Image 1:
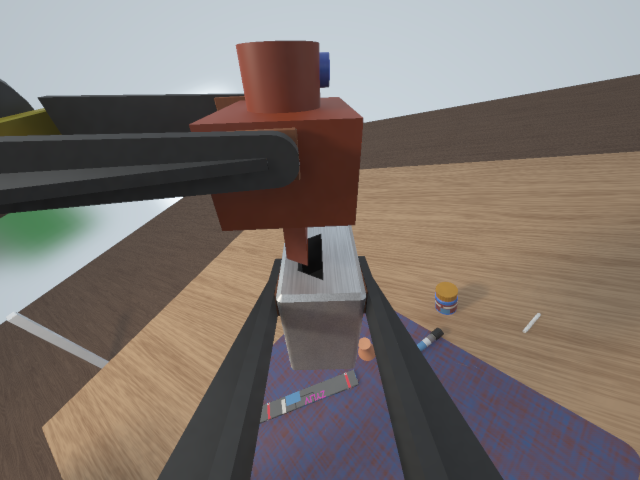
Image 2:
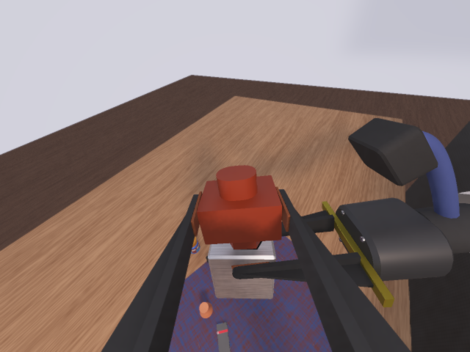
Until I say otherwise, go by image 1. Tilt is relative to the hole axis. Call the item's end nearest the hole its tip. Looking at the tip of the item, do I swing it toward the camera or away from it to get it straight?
Away

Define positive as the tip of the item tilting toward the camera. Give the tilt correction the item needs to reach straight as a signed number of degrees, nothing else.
-3

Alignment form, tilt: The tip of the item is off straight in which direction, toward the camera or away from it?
The tip is off straight by 3° toward the camera.

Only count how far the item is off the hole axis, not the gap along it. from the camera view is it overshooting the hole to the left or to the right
to the left

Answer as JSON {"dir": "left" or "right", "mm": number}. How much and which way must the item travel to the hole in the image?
{"dir": "right", "mm": 6}
